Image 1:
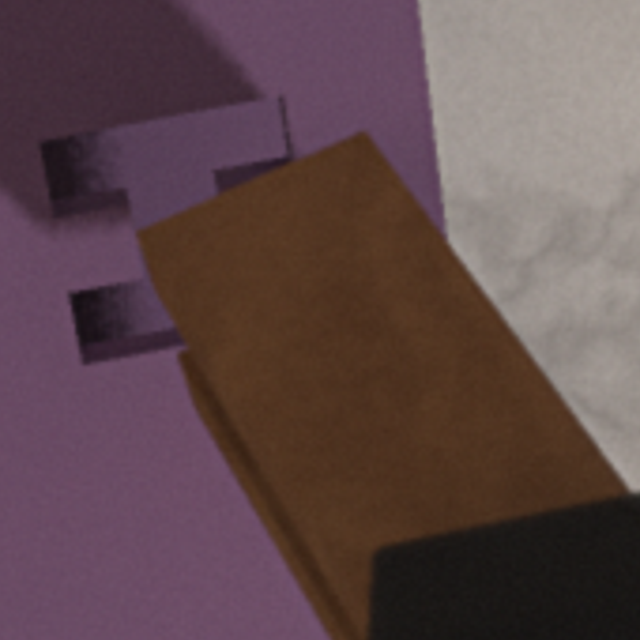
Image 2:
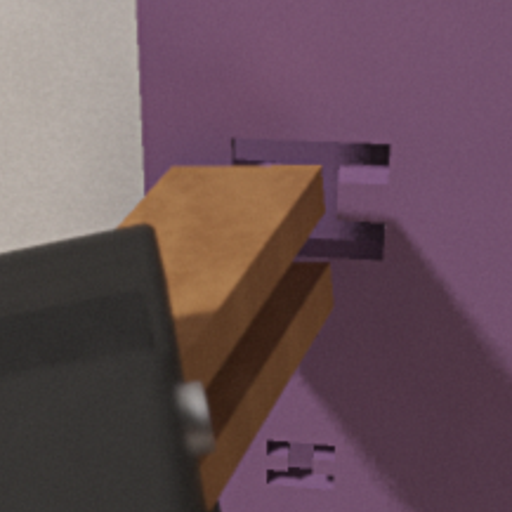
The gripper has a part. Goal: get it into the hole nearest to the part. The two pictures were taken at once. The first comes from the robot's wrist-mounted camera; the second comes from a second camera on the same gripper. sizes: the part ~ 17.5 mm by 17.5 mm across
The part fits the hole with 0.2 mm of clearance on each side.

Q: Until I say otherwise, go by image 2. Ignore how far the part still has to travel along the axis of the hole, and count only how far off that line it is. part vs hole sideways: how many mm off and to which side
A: 5.7 mm, left
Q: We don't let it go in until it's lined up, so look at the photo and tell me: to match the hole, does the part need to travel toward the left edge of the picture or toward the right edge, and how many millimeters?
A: Toward the right edge, 5.7 mm
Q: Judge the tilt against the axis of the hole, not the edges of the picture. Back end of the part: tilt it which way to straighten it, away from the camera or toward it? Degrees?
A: Away from the camera, 16°
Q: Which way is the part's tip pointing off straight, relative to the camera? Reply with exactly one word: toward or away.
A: away
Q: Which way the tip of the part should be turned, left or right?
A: It should be turned to the left.
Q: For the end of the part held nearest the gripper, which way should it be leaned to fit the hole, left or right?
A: right
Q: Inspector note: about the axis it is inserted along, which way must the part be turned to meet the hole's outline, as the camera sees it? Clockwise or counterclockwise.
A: clockwise
